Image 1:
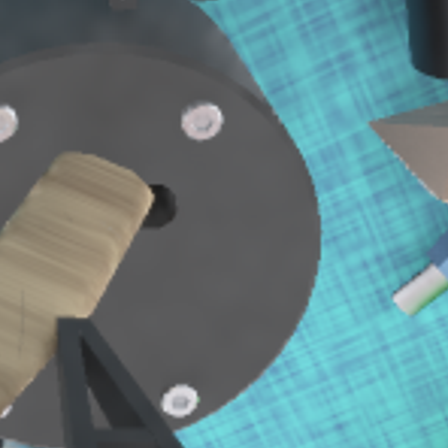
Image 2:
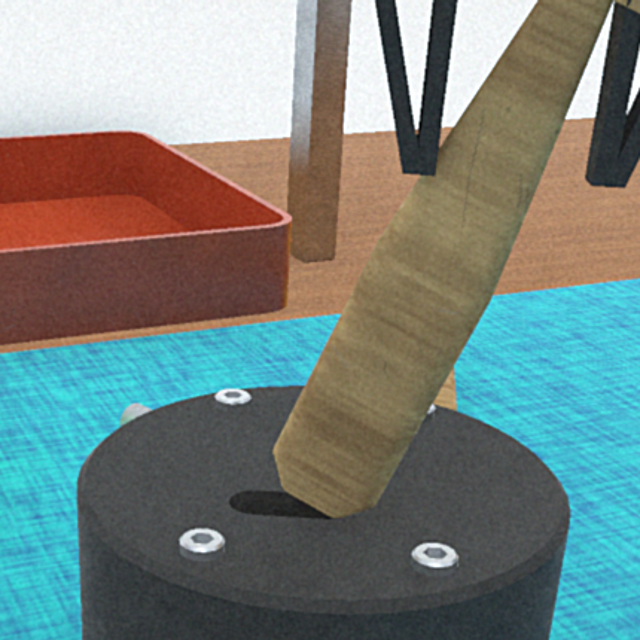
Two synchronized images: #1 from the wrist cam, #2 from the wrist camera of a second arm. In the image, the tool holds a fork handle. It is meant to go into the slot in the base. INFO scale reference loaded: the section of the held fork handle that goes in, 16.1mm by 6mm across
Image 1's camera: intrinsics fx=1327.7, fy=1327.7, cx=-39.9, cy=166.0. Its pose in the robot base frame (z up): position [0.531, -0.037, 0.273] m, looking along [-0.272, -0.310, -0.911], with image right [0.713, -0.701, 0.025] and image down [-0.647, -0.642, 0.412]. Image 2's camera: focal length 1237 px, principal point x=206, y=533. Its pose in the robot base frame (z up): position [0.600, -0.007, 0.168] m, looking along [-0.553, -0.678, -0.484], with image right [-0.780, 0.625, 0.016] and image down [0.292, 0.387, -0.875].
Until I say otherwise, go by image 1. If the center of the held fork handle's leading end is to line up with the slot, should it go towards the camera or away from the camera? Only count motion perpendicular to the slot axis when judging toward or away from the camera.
Away
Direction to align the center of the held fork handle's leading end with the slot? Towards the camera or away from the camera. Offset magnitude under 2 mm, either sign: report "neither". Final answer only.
Away
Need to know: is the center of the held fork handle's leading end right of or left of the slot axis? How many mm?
Left, 0.4 mm
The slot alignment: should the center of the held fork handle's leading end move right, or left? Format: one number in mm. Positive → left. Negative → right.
-0.4
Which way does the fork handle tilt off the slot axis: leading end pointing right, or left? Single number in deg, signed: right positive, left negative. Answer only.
+21
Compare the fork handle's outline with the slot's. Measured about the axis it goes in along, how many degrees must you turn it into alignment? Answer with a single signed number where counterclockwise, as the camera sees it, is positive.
+15 degrees
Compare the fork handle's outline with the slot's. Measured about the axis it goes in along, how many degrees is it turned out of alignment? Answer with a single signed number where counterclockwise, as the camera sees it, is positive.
-15 degrees
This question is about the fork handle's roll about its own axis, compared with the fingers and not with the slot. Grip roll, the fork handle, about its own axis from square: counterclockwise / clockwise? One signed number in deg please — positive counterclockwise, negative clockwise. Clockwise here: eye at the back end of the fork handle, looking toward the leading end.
-15
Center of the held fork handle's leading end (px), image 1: x=108, y=172
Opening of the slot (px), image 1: x=122, y=207
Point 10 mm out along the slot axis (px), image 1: x=130, y=236
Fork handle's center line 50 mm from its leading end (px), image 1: x=3, y=336
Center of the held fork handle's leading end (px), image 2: x=312, y=499
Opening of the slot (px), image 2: x=289, y=504
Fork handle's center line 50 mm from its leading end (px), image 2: x=489, y=165
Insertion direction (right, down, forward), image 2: [-0.02, 0.87, 0.48]
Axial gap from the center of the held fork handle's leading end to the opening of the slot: 5.3 mm
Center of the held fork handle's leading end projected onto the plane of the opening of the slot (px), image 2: x=309, y=533
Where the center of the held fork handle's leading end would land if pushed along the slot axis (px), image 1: x=104, y=158
